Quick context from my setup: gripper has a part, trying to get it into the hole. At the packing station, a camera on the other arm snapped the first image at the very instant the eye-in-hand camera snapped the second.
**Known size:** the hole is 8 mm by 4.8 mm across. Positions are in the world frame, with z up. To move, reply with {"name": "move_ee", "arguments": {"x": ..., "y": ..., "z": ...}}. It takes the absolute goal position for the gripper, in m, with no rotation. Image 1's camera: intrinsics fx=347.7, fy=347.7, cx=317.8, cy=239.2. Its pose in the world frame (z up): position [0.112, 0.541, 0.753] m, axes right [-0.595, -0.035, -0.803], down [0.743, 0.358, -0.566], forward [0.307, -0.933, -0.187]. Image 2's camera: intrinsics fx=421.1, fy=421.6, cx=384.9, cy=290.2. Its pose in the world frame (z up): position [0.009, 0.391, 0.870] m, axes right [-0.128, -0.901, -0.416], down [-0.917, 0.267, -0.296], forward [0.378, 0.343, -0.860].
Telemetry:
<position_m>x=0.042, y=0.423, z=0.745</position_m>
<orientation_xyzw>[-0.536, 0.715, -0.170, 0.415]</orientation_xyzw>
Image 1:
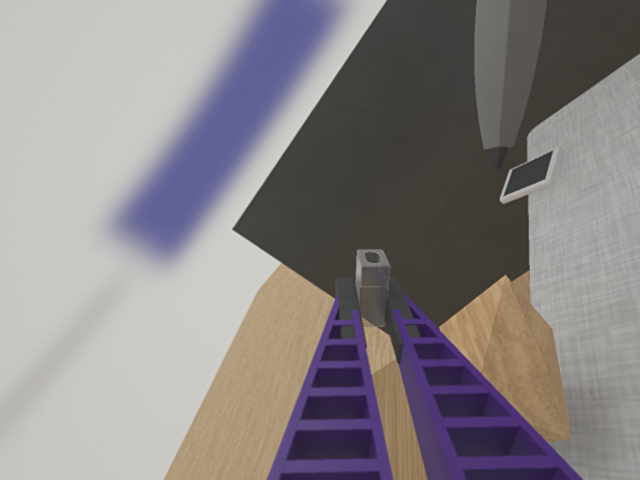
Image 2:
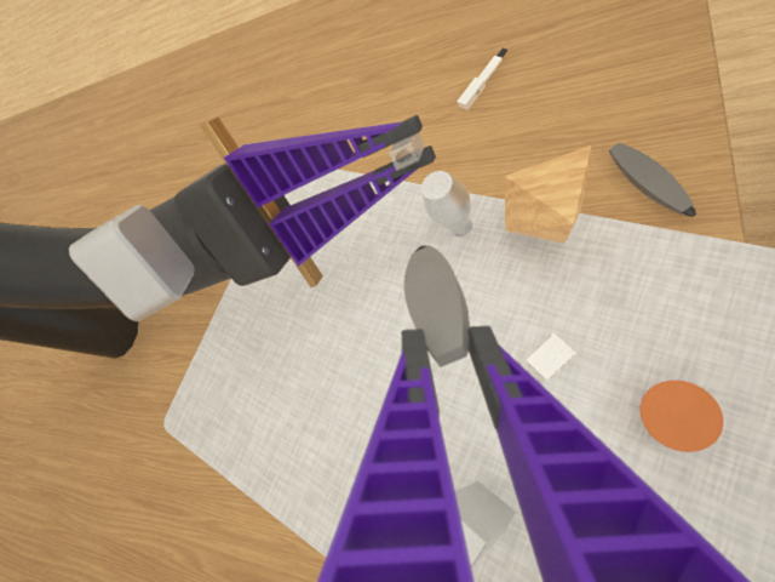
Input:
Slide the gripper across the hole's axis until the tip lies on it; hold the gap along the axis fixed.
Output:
{"name": "move_ee", "arguments": {"x": 0.062, "y": 0.422, "z": 0.772}}

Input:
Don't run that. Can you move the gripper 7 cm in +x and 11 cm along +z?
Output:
{"name": "move_ee", "arguments": {"x": 0.112, "y": 0.423, "z": 0.855}}

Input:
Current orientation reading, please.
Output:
[-0.536, 0.715, -0.170, 0.415]
